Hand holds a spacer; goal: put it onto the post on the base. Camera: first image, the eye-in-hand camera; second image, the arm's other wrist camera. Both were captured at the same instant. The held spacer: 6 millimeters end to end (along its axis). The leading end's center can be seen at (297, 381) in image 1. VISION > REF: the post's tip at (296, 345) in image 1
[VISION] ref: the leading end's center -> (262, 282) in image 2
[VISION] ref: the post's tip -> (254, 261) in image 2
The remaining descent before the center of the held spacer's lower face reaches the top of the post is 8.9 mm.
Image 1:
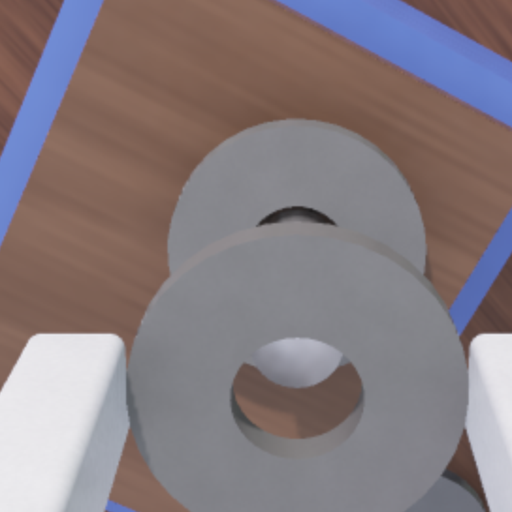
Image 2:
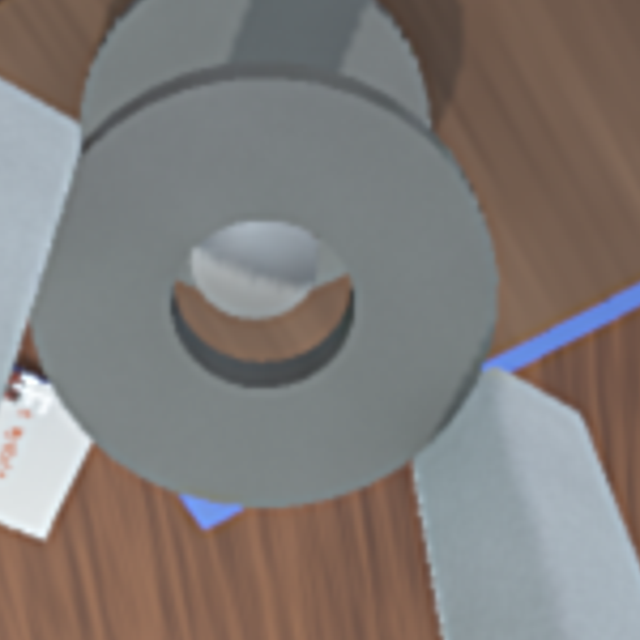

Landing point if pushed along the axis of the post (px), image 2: (262, 248)
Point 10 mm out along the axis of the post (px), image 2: (254, 299)
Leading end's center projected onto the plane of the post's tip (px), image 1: (297, 355)

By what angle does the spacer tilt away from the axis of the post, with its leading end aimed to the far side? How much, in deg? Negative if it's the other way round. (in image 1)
0
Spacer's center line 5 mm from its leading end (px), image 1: (297, 396)
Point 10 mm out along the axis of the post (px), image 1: (296, 373)
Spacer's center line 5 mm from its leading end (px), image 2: (263, 302)

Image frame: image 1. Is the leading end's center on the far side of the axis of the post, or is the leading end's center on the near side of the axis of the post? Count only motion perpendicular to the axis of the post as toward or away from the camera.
Far side

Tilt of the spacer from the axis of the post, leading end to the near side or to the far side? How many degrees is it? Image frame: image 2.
0°

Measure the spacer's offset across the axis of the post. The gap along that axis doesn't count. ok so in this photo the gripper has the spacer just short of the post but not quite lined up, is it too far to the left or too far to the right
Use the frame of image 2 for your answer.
too far to the right

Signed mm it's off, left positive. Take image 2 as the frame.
-0.8 mm
